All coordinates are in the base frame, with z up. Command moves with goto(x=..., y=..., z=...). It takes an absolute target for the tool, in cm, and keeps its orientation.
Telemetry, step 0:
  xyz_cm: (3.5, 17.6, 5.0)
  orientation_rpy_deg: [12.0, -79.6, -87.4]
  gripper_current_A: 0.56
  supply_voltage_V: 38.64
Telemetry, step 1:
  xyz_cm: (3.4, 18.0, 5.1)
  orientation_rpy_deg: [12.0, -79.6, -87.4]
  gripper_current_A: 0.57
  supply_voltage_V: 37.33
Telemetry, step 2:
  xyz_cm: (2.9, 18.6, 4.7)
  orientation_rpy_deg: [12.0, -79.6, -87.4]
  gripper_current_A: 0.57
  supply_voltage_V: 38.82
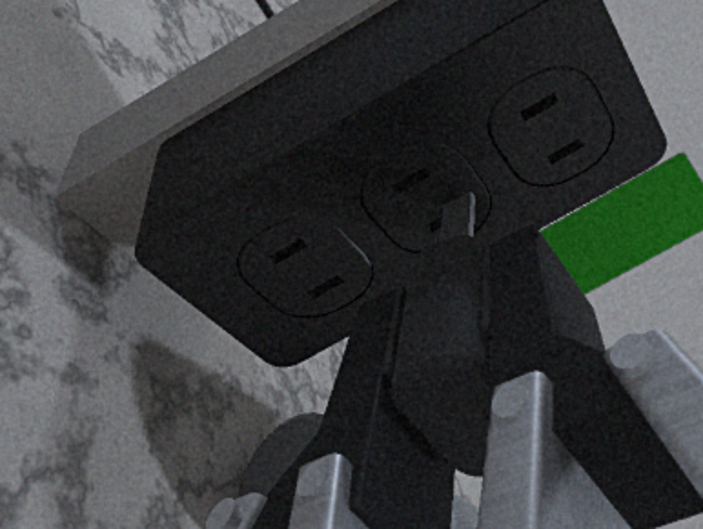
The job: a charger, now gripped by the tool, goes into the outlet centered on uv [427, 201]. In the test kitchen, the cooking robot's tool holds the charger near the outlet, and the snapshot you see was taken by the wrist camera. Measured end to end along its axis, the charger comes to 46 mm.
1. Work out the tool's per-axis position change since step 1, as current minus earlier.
(-0.5, 0.6, -0.4)
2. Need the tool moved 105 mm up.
goto(x=2.9, y=18.6, z=15.2)
